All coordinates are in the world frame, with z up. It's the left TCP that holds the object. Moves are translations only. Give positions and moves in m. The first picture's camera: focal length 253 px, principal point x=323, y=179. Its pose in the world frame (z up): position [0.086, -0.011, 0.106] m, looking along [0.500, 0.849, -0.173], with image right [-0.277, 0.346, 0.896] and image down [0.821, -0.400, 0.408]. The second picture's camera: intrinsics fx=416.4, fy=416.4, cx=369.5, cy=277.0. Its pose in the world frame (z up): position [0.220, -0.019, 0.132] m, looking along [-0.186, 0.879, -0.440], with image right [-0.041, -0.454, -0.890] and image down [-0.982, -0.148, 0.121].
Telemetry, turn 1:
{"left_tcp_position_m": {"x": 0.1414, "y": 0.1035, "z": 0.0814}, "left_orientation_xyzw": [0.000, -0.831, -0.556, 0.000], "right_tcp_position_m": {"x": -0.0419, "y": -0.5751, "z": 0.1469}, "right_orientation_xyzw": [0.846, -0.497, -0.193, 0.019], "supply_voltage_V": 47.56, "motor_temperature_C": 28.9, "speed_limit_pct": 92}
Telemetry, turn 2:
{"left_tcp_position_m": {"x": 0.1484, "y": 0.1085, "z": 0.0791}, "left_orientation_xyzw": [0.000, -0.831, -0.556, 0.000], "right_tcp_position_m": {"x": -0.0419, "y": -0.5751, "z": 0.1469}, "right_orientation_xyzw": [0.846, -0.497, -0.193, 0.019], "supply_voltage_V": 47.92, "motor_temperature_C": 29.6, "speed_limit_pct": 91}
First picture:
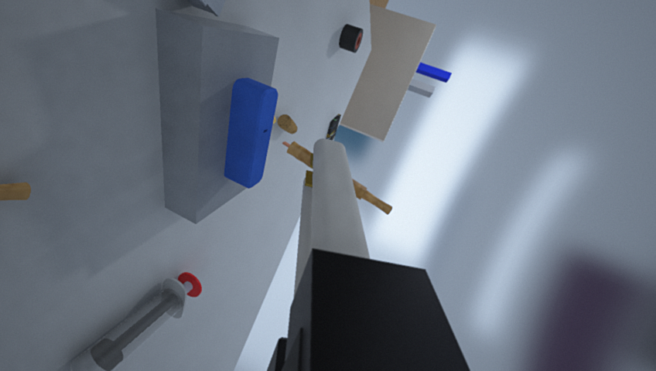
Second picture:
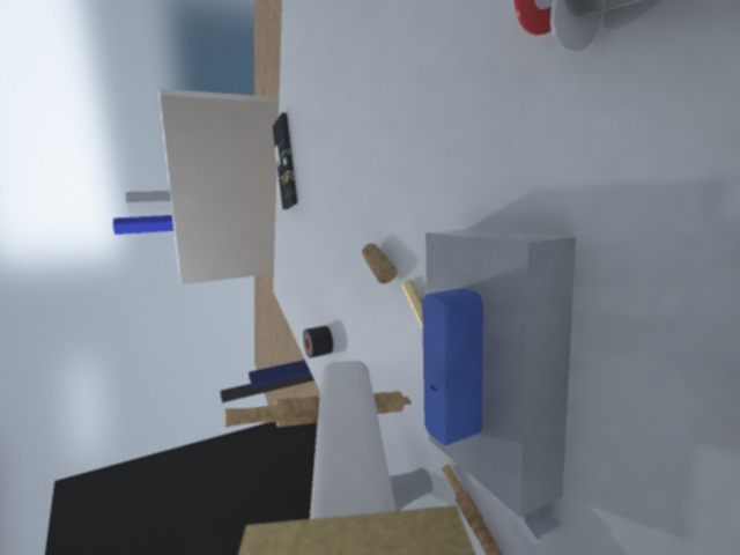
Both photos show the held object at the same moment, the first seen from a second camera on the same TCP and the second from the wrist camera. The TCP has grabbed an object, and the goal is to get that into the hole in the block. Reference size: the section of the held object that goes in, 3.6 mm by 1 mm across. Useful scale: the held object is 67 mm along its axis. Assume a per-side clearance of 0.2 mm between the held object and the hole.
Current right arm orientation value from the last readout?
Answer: [0.846, -0.497, -0.193, 0.019]
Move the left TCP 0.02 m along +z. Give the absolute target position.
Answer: {"x": 0.1484, "y": 0.1085, "z": 0.0991}
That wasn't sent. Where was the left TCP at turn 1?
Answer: {"x": 0.1414, "y": 0.1035, "z": 0.0814}
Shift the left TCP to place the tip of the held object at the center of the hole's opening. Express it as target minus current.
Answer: {"x": -0.0001, "y": 0.0038, "z": -0.0139}
